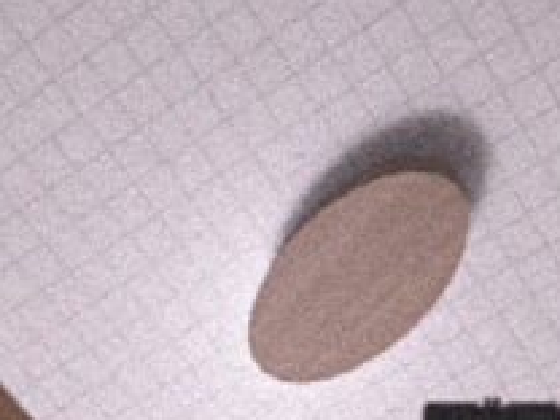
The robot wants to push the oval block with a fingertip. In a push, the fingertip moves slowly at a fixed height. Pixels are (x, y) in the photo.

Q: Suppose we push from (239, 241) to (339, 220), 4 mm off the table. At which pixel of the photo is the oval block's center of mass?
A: (358, 269)

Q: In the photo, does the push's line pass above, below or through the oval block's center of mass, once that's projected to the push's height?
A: Above it

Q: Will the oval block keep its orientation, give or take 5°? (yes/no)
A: no
